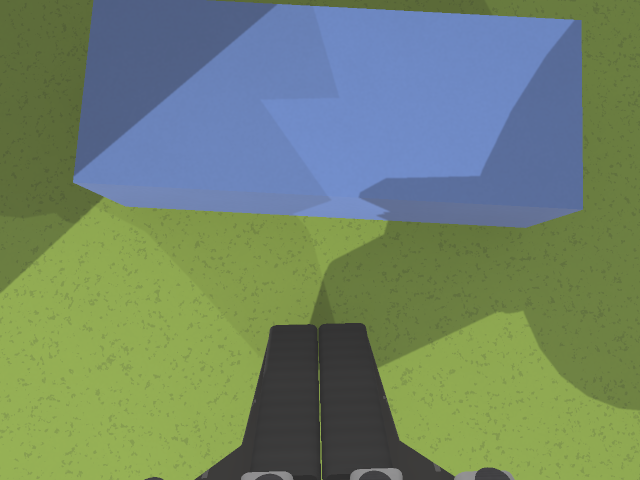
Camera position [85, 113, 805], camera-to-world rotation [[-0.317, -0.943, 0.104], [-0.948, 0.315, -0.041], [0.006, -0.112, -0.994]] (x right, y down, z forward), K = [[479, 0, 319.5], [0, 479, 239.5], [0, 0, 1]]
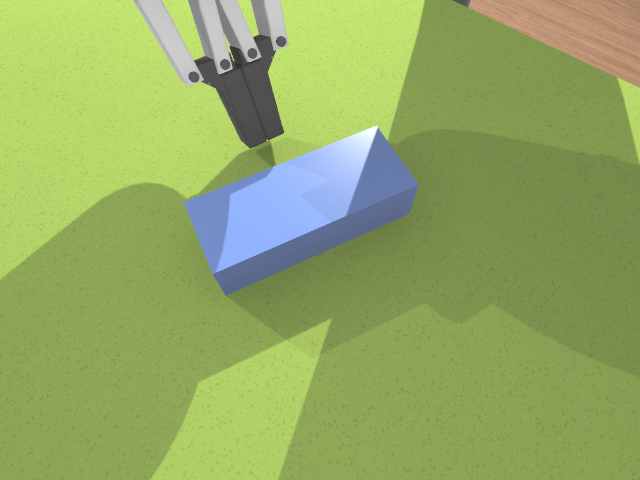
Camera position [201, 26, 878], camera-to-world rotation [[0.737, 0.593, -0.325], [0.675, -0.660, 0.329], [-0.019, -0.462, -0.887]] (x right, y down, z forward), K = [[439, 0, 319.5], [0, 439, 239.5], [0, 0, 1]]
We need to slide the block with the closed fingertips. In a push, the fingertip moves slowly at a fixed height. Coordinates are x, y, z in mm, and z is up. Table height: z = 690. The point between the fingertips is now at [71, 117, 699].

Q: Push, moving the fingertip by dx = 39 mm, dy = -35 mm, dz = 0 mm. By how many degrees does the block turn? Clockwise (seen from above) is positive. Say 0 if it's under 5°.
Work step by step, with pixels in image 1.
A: The push goes from [318, 360] to [409, 145].
In image 1, it goes mostly up.
The center of mass is at [331, 122]. Projected to the push's height, it's at [330, 127].
The push's line passes right of the center of mass.
Pushing up, right of the center of mass, turns it counterclockwise.
Answer: -24

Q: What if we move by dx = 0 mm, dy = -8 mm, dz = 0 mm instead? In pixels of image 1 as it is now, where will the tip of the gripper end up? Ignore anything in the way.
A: [354, 347]
